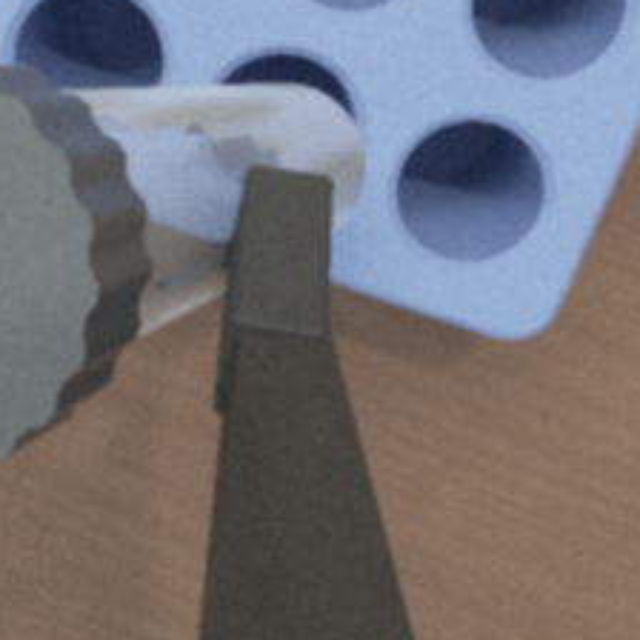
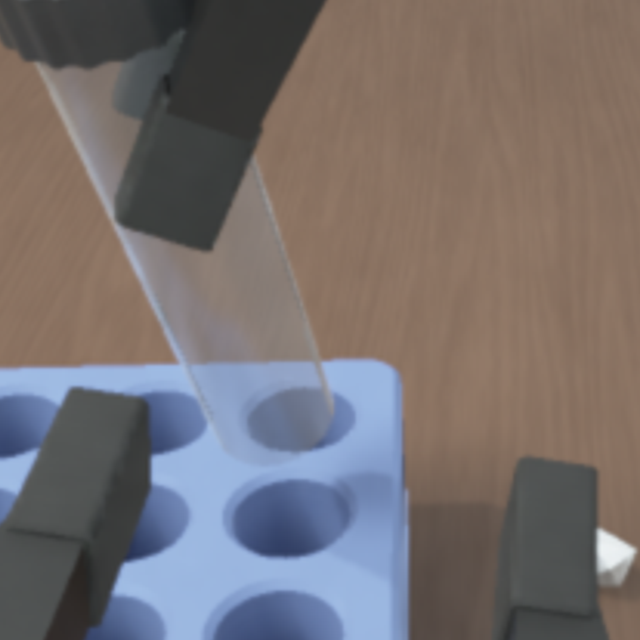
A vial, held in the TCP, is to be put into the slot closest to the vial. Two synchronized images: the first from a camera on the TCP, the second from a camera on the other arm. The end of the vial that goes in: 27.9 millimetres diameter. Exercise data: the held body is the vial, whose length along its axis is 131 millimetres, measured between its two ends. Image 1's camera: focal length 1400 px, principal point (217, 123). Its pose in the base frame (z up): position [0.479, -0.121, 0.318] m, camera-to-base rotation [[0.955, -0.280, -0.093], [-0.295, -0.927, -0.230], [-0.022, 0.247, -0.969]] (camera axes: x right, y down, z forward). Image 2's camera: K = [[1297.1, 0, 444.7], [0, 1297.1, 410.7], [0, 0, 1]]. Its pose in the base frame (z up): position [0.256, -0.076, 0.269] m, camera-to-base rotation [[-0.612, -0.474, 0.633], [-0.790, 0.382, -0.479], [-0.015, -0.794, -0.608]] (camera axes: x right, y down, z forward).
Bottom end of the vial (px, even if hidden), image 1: (285, 166)
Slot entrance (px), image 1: (281, 129)
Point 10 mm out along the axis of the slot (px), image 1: (282, 142)
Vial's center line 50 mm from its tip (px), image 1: (197, 189)
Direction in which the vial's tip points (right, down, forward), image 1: [0.29, -0.03, 0.96]
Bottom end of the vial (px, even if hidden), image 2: (274, 415)
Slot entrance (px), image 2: (290, 511)
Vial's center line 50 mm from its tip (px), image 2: (218, 275)
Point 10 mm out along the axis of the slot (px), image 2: (286, 479)
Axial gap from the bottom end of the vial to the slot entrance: 29.4 mm
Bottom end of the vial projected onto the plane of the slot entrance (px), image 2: (285, 512)
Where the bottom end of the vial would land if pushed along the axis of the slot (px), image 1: (282, 123)

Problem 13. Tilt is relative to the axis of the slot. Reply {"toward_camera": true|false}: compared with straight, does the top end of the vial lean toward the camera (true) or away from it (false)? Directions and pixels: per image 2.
{"toward_camera": true}

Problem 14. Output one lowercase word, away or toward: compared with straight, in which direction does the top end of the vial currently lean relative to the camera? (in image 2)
toward

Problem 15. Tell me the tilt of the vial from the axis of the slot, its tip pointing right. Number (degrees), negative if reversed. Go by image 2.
9

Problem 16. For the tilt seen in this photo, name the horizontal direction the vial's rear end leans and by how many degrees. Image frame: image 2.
Left, 9°

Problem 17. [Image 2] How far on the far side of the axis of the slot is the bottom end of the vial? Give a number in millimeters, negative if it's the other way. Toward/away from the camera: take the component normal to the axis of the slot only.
-0.1
